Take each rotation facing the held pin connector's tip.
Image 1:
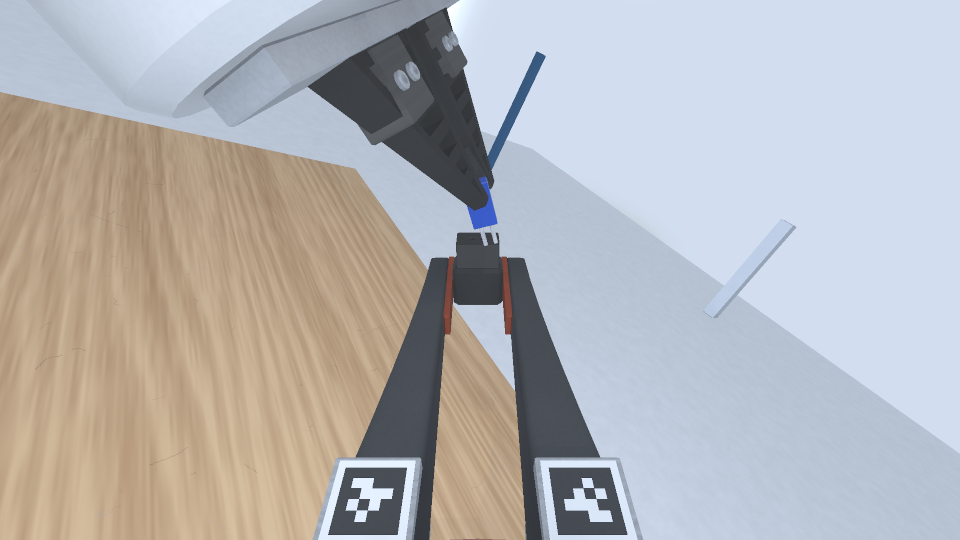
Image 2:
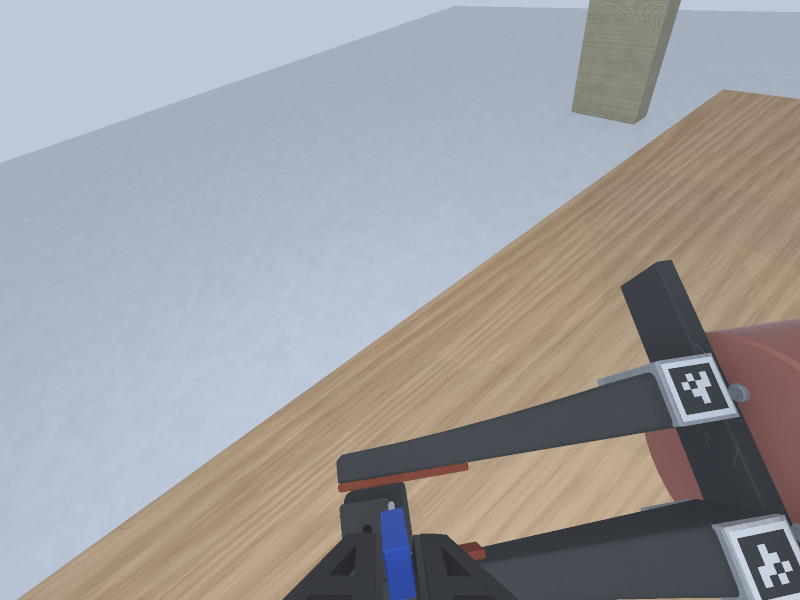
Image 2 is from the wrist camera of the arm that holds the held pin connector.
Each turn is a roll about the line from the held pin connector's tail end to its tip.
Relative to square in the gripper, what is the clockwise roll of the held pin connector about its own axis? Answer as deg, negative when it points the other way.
+13
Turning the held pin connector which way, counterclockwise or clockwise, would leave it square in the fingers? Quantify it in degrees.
Counterclockwise, 13°
